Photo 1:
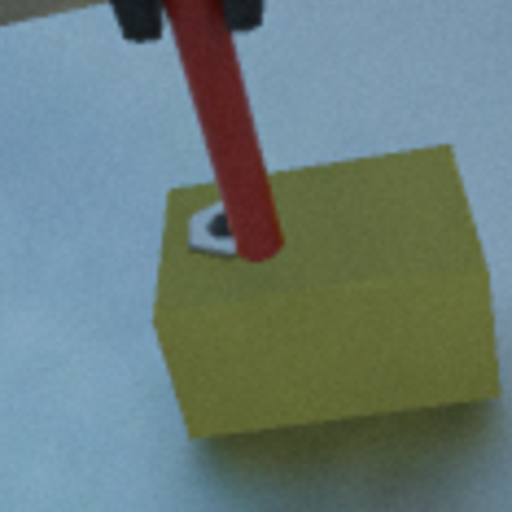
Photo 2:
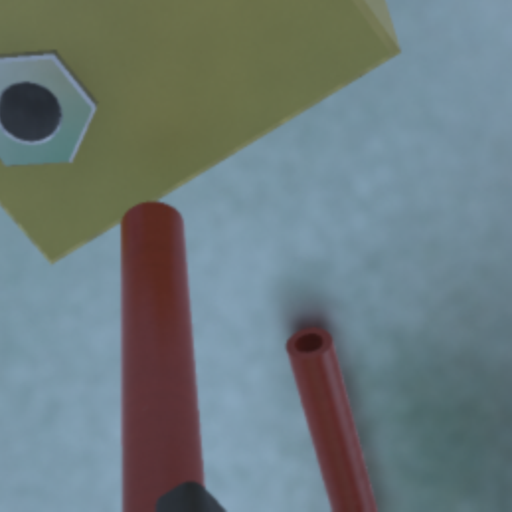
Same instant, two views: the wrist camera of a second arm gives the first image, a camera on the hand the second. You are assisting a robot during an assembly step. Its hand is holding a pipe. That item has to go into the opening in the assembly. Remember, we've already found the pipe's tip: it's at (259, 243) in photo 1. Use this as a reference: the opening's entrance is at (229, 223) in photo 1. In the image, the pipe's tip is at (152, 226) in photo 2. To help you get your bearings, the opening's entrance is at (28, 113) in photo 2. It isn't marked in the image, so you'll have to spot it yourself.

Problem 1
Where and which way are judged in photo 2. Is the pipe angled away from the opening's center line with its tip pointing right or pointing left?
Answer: left
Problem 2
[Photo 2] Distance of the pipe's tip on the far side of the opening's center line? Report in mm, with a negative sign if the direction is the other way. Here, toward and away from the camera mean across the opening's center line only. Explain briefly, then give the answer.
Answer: Photo 2: tip at (152, 226), opening at (28, 113)
Photo 1: tip at (259, 243), opening at (229, 223)
Let g be the gap along the axis, d the offset away from photo 2's camera, and s the offset to the right in photo 2
s ≈ 17.8 mm
In photo 2 it looks 6.1 mm out along the axis: 0.48 g + 0.87 d - 0.12 s = 6.1
In photo 1 it looks -4.1 mm out along the axis: 0.82 g - 0.27 d - 0.5 s = -4.1
Solving: g = 7.6 mm, d = 5.3 mm
=> +5.3
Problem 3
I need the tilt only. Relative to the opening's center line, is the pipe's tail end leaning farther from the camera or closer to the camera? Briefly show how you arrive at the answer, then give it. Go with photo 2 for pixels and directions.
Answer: Tip at (152, 226)
30 mm back along its center line: (161, 442)
If it were straight, that would be at (122, 404)
The difference has a component of 30.1 px farther from the camera
At about 8.75 px/mm, that's 30.1 / 8.75 = 3.4 mm
Its tail end leans asin(3.4 / 30) = 7° that way, so its tip points closer to the camera
=> farther
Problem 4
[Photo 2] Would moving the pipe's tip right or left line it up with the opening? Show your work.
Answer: Tip at (152, 226), opening at (28, 113)
Gap along the axis ≈ 7.7 mm
Pushed straight in, it lands at (158, 192)
Its miss has a component of 146.8 px right
Scale that way ≈ 8.26 px/mm
Offset = 146.8 / 8.26 = 17.8 mm
=> left
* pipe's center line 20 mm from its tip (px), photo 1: (233, 148)
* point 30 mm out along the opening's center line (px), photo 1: (190, 68)
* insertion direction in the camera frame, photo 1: [0.19, 0.83, 0.53]
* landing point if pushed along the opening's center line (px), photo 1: (269, 282)
